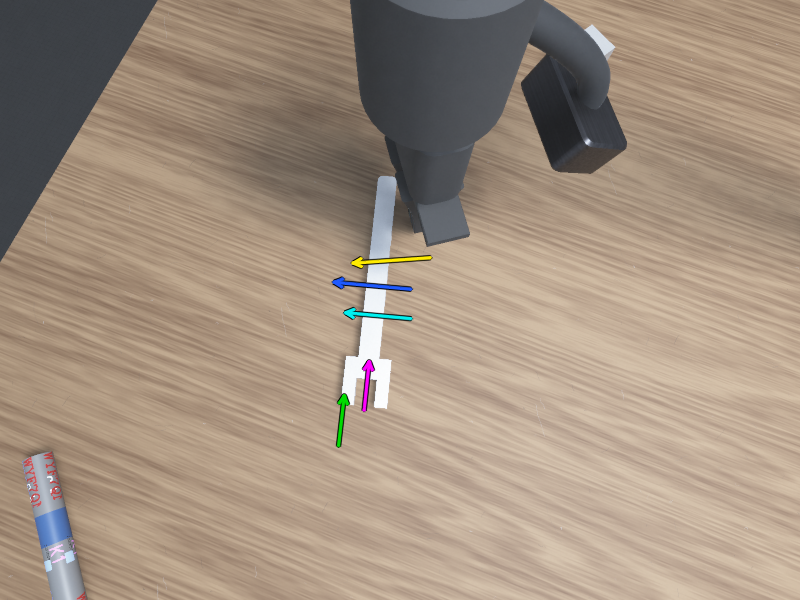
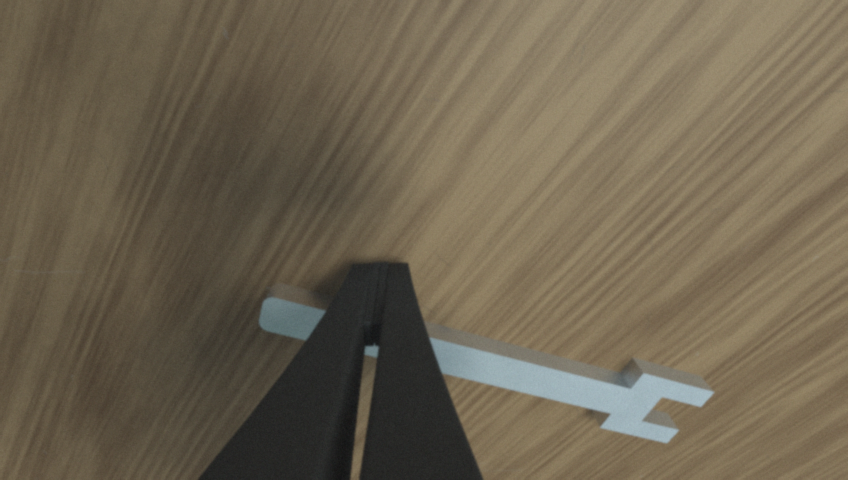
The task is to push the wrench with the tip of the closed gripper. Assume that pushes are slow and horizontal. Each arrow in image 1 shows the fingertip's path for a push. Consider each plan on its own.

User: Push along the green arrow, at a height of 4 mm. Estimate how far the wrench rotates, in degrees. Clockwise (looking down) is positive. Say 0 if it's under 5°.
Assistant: 0

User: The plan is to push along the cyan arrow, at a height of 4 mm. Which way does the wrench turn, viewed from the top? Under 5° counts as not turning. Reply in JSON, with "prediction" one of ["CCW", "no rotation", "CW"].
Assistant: {"prediction": "CW"}
